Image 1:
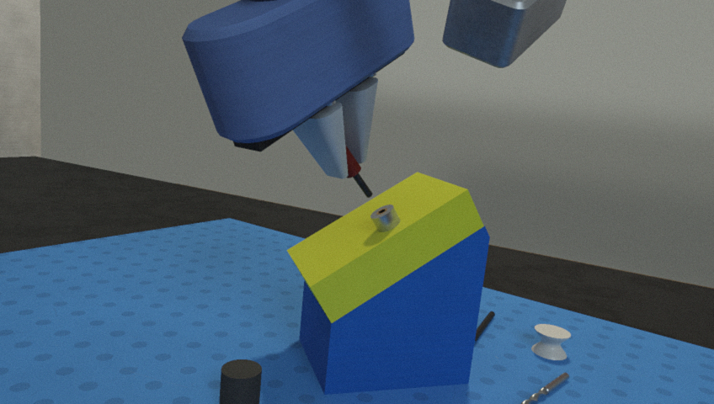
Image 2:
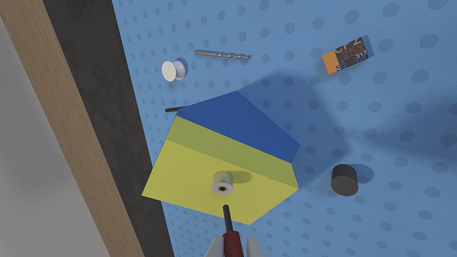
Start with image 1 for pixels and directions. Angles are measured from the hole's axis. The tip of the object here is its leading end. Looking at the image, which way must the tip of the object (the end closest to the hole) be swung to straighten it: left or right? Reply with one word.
left
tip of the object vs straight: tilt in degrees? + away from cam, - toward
+9°
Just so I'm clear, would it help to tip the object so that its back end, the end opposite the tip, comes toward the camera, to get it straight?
No
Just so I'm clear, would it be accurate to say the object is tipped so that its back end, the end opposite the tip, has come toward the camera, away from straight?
Yes
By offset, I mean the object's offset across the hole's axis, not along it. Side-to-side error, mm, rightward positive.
-1.9 mm
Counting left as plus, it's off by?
1.9 mm
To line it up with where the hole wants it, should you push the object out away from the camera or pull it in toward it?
Push out
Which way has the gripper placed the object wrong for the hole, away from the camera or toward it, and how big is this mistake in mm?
Toward the camera, 1.6 mm.
